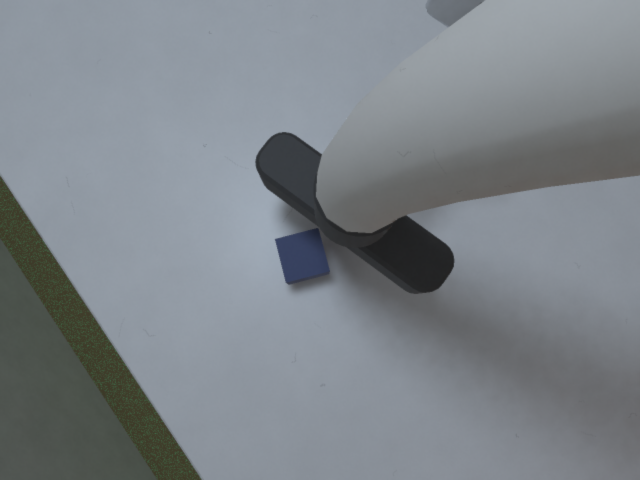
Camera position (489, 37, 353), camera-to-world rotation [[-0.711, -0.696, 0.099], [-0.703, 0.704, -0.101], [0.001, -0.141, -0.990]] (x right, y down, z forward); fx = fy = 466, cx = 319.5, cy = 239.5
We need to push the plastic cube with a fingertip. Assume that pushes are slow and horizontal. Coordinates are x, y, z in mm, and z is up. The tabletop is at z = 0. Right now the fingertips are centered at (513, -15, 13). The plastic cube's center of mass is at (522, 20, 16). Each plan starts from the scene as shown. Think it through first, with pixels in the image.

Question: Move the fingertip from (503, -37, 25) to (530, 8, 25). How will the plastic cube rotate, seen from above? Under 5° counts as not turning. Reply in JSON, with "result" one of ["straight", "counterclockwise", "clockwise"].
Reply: Center of mass: (303, 257)
Path: (378, 218) to (306, 236)
Looking along the push, its line passes 13 mm right of the center of mass.
Pushing on the right turns it counterclockwise.
Answer: {"result": "counterclockwise"}

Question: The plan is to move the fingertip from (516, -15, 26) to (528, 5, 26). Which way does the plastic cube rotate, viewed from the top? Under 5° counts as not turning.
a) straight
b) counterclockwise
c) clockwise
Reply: Center of mass: (303, 257)
Path: (343, 226) to (310, 235)
Looking along the push, its line passes 13 mm right of the center of mass.
Pushing on the right turns it counterclockwise.
Answer: b
